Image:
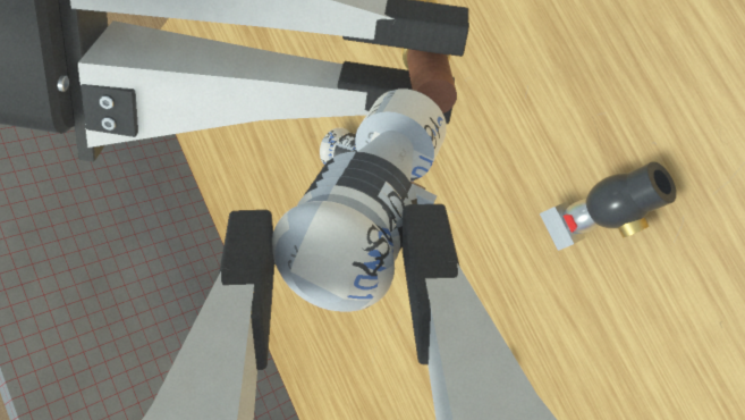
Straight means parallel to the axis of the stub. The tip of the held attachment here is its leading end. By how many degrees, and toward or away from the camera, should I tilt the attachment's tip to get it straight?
9 degrees, toward the camera.
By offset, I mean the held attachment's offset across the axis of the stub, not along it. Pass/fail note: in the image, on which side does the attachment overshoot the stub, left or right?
Left
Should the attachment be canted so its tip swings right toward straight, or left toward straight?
Left
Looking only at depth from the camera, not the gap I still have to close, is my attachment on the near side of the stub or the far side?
It's on the far side.
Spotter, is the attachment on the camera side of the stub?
No
